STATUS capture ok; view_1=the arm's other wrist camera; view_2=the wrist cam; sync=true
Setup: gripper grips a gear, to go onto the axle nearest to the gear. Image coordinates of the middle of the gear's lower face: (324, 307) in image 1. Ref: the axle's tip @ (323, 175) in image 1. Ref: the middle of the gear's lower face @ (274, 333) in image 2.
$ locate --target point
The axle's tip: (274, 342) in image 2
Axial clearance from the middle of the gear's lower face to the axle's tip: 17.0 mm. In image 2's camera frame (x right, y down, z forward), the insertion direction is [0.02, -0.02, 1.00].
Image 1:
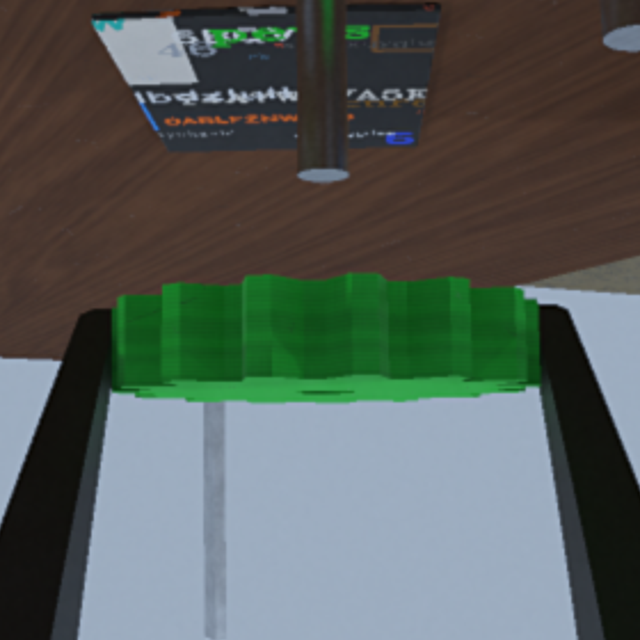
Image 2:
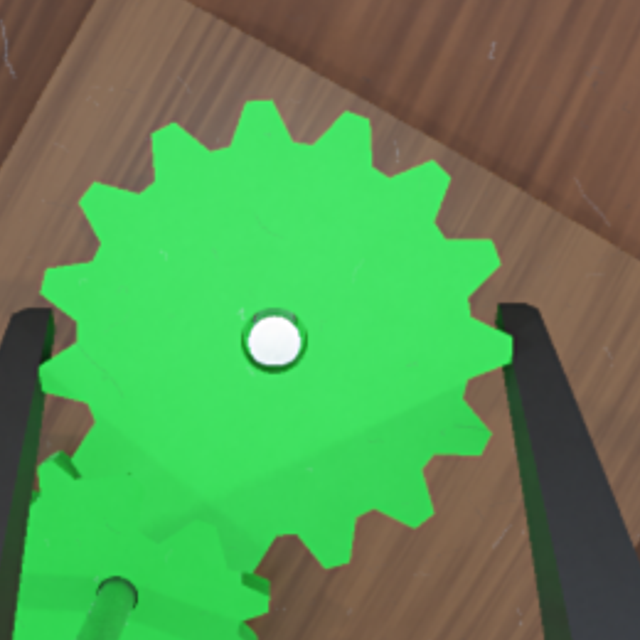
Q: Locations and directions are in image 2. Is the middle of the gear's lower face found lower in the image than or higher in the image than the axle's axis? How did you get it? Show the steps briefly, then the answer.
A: Leading end at (274, 333), axle at (274, 342)
Gap along the axis ≈ 17.0 mm
Pushed straight on, it lands at (274, 324)
Its miss has a component of 18.0 px up in the image
Scale that way ≈ 7.36 px/mm
Offset = 18.0 / 7.36 = 2.4 mm
Answer: higher

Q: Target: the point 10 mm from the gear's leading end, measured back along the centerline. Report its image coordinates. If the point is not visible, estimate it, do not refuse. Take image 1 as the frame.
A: (325, 385)

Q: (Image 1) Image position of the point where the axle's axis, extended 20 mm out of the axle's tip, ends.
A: (325, 329)

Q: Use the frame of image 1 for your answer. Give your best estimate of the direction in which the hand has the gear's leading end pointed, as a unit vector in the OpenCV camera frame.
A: [-0.01, -0.99, 0.16]

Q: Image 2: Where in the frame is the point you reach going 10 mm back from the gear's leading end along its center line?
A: (274, 340)

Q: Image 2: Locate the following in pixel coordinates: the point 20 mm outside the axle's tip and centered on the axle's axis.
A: (274, 356)

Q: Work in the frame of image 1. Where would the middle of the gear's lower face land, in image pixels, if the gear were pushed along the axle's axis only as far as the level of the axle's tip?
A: (323, 179)

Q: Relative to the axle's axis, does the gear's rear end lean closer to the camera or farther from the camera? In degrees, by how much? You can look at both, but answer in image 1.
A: 0 degrees
